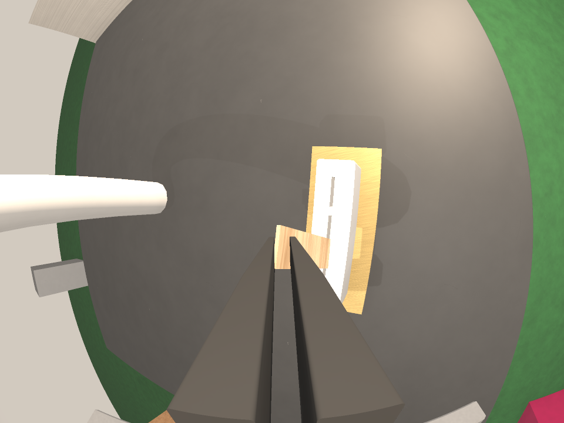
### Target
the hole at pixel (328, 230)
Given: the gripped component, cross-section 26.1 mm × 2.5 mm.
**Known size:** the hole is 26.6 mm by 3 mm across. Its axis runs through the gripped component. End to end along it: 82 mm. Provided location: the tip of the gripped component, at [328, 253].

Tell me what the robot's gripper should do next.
Swing the gripped component's back end 8° to the right and 14° toward the bottom of the picture, pivoting on its tip. Twist it 6° clockwise, as seen from its back end. Shift the gripped component 1.3 mm to the left and 20.4 mm toward the top of the picture. Then guide it straight in.
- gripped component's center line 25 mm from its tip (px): [316, 252]
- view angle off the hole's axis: 16°
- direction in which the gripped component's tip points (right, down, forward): [0.54, 0.20, 0.82]
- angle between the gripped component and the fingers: 42°

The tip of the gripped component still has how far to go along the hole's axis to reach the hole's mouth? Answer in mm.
Unclear from this far: about 2 to 25 mm. A closer look would settle it.
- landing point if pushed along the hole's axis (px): [329, 252]
